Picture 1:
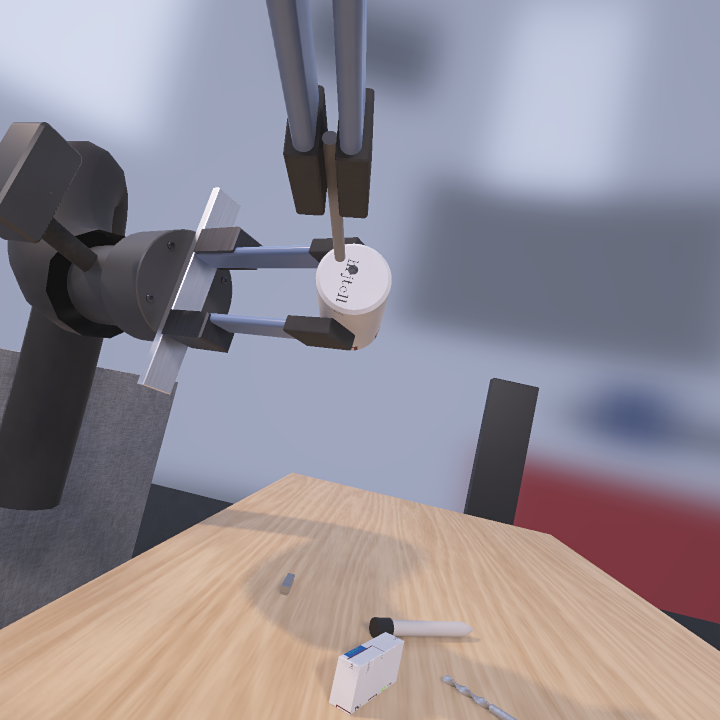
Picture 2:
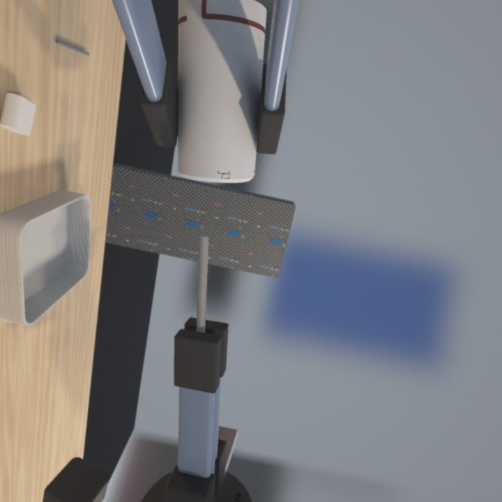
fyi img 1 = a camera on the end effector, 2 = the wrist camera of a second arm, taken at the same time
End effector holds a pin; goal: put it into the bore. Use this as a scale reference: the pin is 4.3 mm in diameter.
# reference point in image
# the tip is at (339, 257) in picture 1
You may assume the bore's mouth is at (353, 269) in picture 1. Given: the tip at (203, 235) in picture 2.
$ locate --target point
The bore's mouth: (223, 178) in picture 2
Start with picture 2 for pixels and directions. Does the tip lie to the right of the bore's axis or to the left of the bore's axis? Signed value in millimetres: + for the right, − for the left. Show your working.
Tip at (203, 235), bore at (223, 178)
Gap along the axis ≈ 26.1 mm
Pushed straight in, it lands at (205, 178)
Its miss has a component of 17.8 px to the left
Scale that way ≈ 2.3 px/mm
Offset = 17.8 / 2.3 = 7.7 mm
=> -7.7
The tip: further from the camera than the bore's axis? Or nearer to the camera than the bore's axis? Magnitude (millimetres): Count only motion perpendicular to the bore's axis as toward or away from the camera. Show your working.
Picture 2: tip at (203, 235), bore at (223, 178)
Picture 1: tip at (339, 257), bore at (353, 269)
Let g be the gap along the axis, d the offset away from picture 2's camera, and s the offset to the right in picture 2
s ≈ -7.7 mm
In picture 2 it looks 26.3 mm out along the axis: 0.99 g - 0.14 d = 26.3
In picture 1 it looks -5.5 mm across the axis (right is positive): 0.96 d + 0.29 s = -5.5
Solving: g = 26.1 mm, d = -3.4 mm
=> Nearer, 3.4 mm
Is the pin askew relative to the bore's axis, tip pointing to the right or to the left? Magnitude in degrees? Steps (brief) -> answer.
Tip at (203, 235)
30 mm back along its center line: (201, 296)
If it were straight, that would be at (202, 295)
The difference has a component of 0.2 px to the left
At about 2.09 px/mm, that's 0.2 / 2.09 = 0.1 mm
Its tail end leans asin(0.1 / 30) = 0° that way
=> 0°
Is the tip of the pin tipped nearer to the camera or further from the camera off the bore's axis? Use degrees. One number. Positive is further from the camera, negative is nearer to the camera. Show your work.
Tip at (203, 235)
30 mm back along its center line: (201, 296)
If it were straight, that would be at (202, 295)
The difference has a component of 1.1 px nearer to the camera
At about 0.94 px/mm, that's 1.1 / 0.94 = 1.2 mm
Its tail end leans asin(1.2 / 30) = 2° that way, so its tip points further from the camera
=> 2
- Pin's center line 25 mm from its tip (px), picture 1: (337, 225)
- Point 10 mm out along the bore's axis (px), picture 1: (353, 260)
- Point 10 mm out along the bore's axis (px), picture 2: (222, 200)
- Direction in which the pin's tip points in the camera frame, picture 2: [0.07, -0.96, -0.29]
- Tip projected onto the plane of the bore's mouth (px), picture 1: (339, 282)
